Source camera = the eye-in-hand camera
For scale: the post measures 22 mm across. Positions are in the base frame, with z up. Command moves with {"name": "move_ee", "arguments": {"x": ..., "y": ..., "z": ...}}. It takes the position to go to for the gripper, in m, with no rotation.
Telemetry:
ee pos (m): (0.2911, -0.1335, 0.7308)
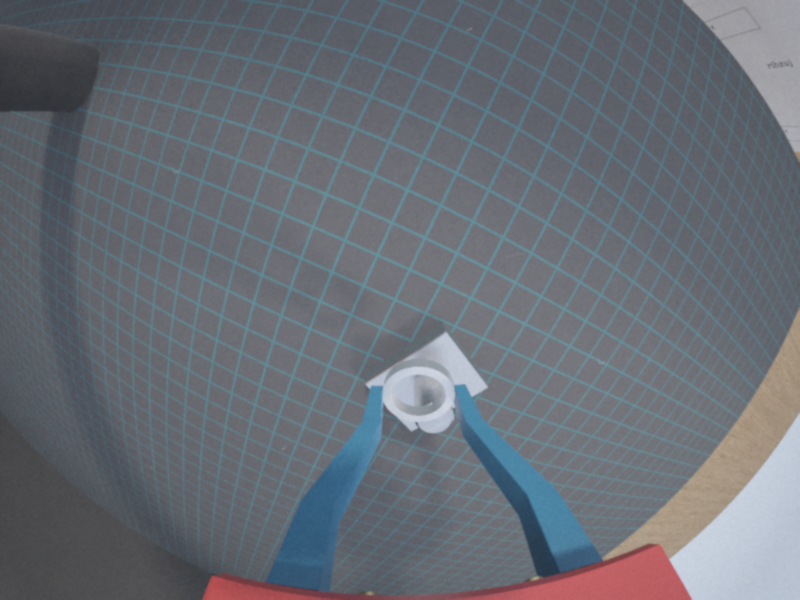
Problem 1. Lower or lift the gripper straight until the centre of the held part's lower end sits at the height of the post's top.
{"name": "move_ee", "arguments": {"x": 0.2911, "y": -0.1335, "z": 0.7233}}

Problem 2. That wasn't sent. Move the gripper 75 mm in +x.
{"name": "move_ee", "arguments": {"x": 0.3661, "y": -0.1335, "z": 0.7308}}
